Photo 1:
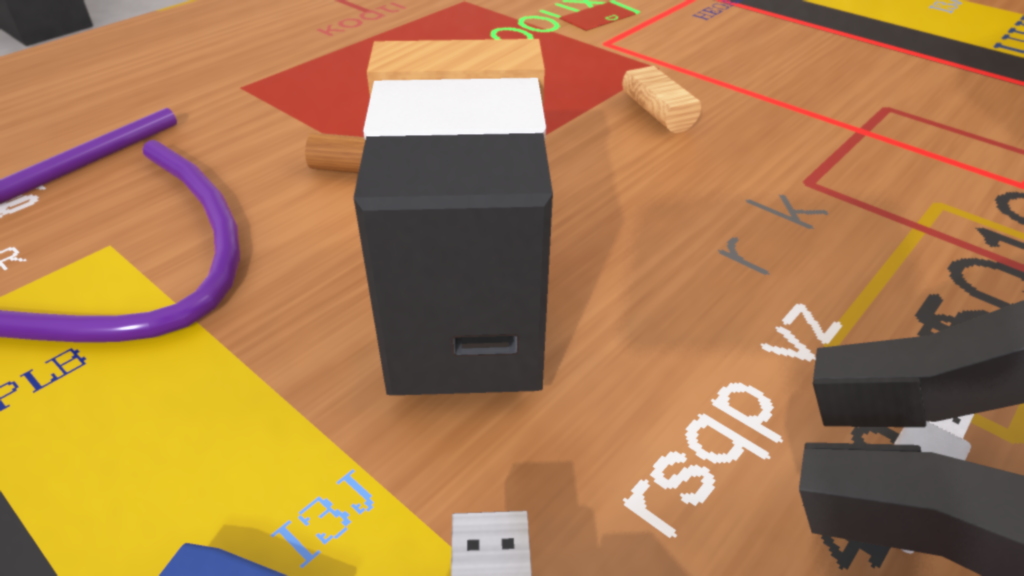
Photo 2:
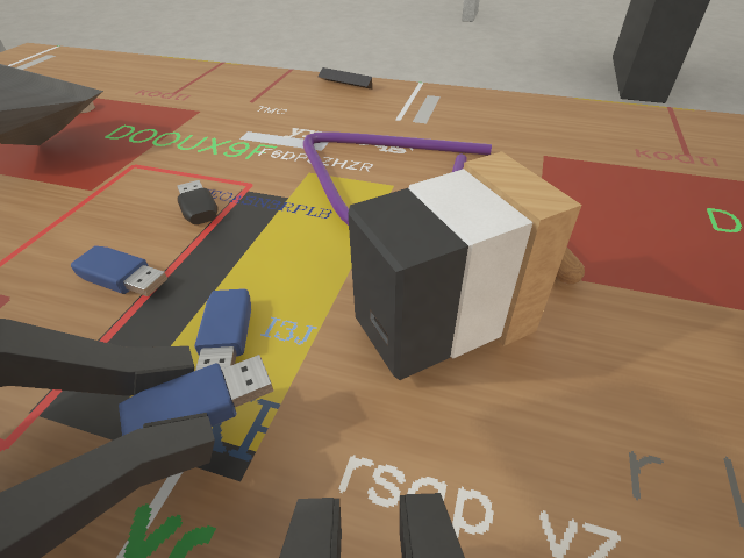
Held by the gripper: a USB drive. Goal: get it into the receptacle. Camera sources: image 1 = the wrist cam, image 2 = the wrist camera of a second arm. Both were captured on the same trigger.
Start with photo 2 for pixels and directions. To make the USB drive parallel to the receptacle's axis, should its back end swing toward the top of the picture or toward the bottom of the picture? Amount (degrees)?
0°
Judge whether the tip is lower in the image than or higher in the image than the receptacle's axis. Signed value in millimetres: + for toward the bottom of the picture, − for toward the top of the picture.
0.0
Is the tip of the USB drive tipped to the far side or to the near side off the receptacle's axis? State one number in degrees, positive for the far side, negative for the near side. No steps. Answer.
0
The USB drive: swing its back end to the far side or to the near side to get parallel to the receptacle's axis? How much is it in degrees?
0°
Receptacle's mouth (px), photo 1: (485, 345)
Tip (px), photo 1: (489, 518)
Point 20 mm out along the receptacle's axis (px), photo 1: (487, 425)
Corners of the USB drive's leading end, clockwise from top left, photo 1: (451, 512), (527, 509), (526, 524), (453, 527)
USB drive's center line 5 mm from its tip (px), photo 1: (490, 547)
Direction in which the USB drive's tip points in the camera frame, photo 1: [-0.04, -0.67, 0.74]
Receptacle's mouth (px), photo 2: (378, 327)
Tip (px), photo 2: (266, 372)
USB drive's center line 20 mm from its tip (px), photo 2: (200, 399)
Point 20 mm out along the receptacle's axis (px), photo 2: (323, 349)
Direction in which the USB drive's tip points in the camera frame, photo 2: [0.89, -0.33, 0.32]
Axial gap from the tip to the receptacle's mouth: 38.6 mm
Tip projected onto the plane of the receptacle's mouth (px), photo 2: (378, 327)
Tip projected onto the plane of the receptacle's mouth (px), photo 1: (485, 345)
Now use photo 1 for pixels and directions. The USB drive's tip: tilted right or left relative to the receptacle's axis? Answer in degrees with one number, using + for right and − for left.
0
